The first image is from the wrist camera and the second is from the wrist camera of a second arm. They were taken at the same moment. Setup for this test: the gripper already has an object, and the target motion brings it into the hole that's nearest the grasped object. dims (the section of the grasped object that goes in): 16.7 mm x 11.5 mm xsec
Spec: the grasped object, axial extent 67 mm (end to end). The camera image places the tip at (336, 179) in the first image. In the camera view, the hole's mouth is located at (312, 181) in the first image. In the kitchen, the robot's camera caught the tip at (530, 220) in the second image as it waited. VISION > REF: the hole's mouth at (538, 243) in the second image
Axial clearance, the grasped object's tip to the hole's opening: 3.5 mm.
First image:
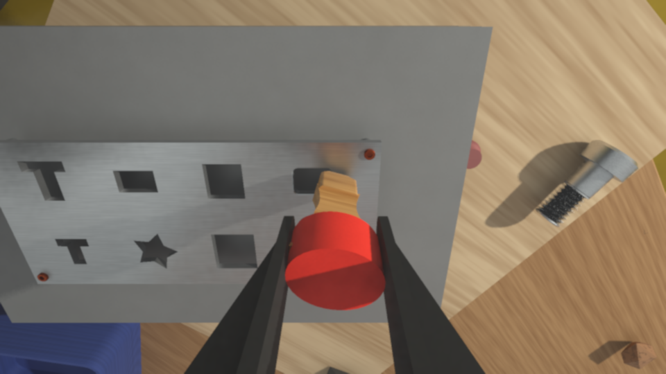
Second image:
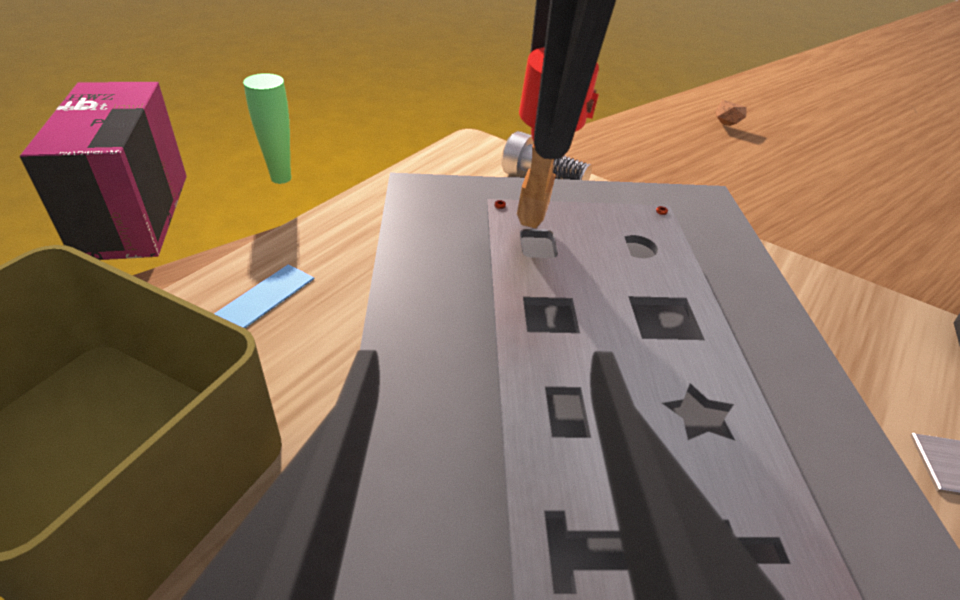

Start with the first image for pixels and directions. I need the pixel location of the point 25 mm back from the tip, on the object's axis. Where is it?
(335, 208)

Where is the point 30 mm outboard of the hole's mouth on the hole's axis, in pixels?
(308, 212)

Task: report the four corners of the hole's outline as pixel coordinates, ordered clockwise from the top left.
(292, 168), (331, 168), (331, 194), (293, 194)

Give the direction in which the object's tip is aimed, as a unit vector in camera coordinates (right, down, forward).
[0.01, -0.48, 0.87]

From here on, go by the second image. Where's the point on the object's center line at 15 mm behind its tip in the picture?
(537, 189)

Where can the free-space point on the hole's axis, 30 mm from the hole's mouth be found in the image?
(548, 179)

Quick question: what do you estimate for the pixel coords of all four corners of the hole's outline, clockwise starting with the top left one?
(520, 229), (552, 230), (557, 257), (523, 256)

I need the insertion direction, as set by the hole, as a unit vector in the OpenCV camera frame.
[-0.06, 0.75, 0.66]

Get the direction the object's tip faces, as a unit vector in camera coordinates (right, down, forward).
[-0.12, 0.74, 0.66]

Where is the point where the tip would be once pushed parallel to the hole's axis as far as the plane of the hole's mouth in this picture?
(529, 226)

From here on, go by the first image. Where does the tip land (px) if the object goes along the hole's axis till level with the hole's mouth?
(335, 176)

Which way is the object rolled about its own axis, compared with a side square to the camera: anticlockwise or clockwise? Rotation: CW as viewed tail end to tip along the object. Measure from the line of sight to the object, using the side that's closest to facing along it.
Clockwise

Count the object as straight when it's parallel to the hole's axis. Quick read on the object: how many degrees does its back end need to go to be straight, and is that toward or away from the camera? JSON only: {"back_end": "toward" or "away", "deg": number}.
{"back_end": "toward", "deg": 3}

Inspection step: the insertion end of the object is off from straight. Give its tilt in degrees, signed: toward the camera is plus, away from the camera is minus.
3°

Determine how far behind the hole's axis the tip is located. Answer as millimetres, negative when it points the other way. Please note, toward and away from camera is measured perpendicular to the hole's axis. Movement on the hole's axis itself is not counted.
-3

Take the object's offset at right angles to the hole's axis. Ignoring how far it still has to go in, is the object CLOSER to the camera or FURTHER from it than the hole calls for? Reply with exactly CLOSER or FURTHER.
CLOSER

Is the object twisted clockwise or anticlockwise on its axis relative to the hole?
Clockwise

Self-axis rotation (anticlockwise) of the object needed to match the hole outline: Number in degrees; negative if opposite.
+16

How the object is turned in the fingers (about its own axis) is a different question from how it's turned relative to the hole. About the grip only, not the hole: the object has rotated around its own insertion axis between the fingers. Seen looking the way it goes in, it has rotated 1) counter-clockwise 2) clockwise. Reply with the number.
2

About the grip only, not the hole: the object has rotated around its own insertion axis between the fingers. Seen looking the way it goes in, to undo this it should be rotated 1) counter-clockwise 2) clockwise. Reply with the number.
1

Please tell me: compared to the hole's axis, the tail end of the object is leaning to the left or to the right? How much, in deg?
0 degrees

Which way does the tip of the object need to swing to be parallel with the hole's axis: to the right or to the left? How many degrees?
0 degrees
